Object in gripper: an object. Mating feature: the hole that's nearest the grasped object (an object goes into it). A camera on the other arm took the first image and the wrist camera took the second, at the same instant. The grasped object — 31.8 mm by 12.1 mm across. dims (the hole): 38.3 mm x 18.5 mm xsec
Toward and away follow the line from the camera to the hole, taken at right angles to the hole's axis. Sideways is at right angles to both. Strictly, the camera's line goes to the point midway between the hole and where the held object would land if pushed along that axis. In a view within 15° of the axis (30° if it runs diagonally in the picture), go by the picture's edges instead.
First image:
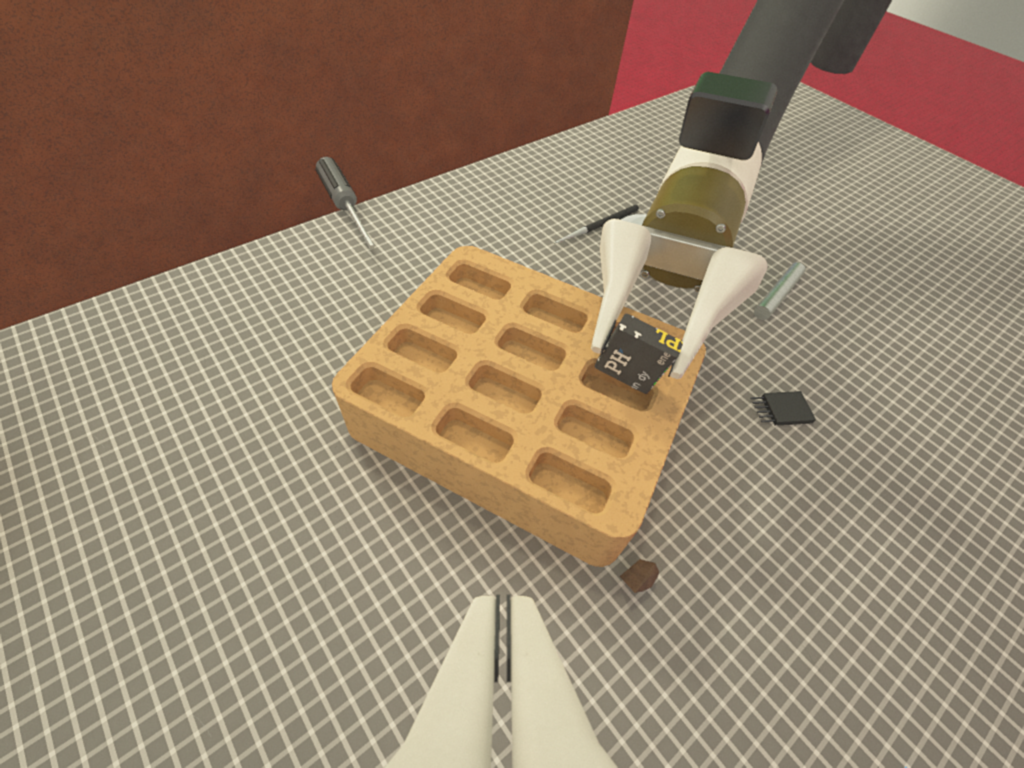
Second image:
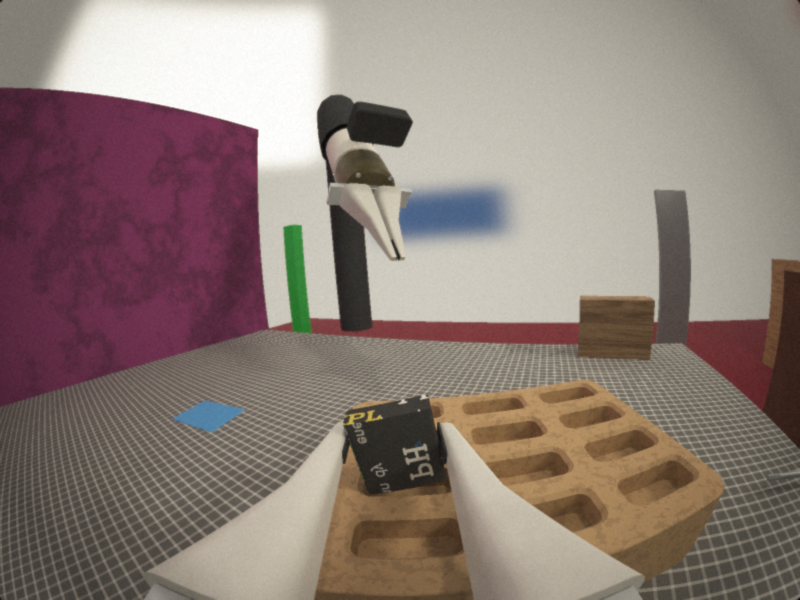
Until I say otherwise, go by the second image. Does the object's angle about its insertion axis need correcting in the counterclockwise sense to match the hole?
No.
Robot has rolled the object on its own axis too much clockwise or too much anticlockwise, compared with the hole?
anticlockwise
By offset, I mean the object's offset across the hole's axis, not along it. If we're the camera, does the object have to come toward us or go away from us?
away from us
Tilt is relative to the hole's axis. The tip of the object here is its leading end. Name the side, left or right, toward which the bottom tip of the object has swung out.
right
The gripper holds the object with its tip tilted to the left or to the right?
The tip is tilted to the right.
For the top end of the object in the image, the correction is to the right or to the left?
right
